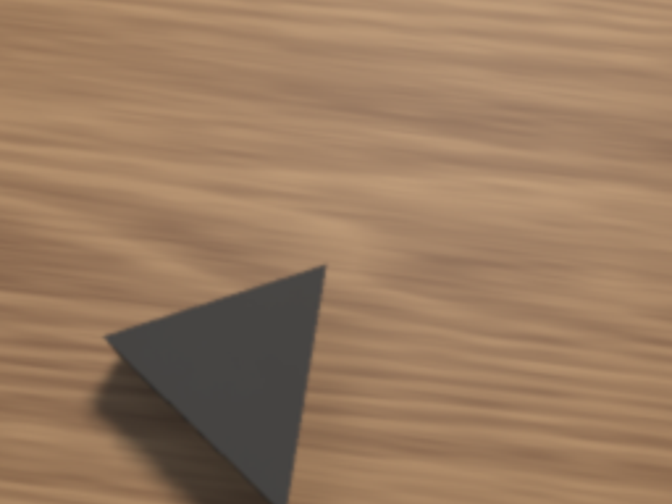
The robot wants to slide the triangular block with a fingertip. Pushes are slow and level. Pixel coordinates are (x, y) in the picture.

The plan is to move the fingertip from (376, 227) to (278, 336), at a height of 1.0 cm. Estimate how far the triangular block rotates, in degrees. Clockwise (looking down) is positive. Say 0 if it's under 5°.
0
